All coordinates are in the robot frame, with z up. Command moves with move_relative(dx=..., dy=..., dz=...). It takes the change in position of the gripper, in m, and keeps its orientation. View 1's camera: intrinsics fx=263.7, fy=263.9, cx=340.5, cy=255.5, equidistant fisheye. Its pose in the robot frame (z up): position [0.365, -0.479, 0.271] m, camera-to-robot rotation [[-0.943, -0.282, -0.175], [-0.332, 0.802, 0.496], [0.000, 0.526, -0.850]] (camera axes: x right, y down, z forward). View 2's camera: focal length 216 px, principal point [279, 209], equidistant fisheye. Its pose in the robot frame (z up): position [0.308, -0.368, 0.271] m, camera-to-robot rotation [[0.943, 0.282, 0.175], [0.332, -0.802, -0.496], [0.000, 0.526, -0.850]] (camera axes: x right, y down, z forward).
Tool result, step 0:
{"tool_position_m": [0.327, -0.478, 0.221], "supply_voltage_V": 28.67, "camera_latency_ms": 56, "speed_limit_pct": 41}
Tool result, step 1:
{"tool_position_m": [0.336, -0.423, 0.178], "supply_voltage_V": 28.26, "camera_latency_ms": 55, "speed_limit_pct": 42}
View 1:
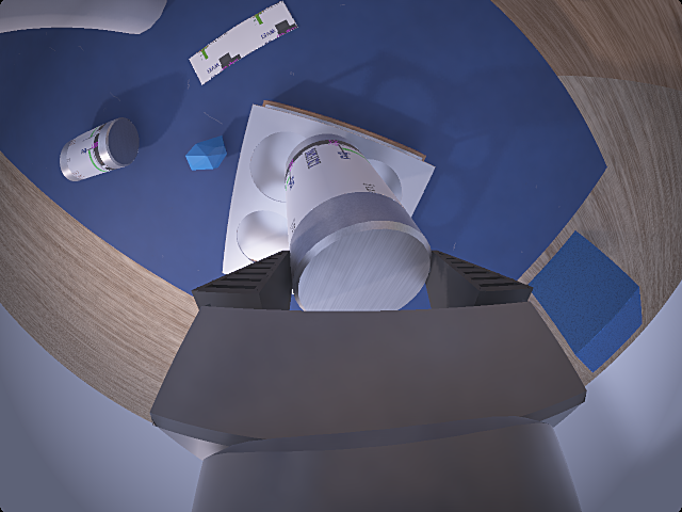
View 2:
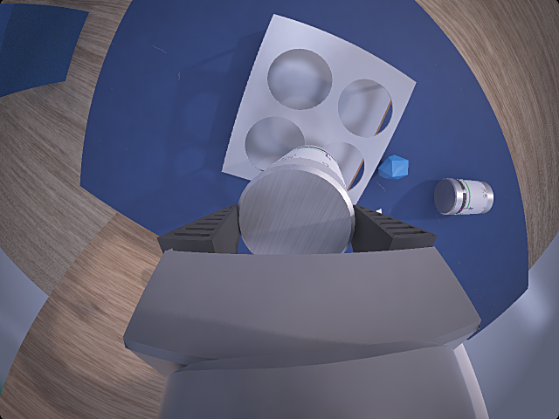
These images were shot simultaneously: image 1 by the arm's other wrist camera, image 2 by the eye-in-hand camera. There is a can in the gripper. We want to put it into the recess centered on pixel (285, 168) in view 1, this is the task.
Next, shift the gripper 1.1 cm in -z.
move_relative(dx=0.000, dy=0.000, dz=-0.011)
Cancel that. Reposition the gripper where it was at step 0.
move_relative(dx=-0.009, dy=-0.055, dz=0.043)
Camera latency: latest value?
55 ms
